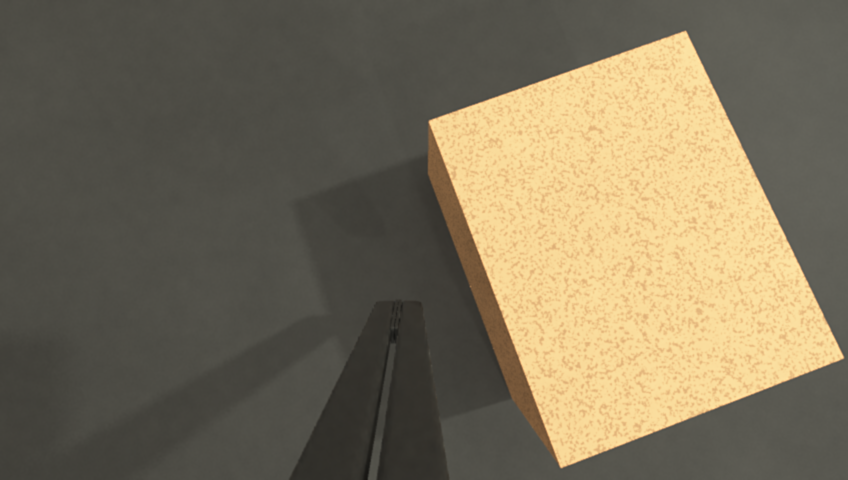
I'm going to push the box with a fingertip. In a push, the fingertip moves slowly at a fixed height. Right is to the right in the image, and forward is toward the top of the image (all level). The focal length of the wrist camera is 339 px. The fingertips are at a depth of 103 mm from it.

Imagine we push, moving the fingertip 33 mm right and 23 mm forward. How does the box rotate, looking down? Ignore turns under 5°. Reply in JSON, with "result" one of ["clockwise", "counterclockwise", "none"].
{"result": "clockwise"}
